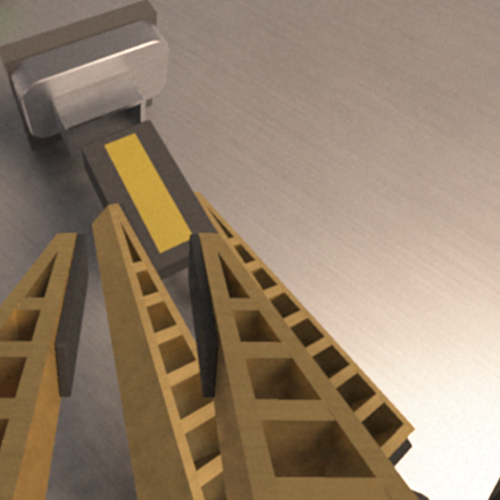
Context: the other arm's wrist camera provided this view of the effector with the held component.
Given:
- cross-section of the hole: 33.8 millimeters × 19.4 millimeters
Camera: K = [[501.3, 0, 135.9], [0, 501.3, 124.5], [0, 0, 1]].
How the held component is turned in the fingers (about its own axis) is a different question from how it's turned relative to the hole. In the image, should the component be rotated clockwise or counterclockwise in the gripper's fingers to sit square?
clockwise
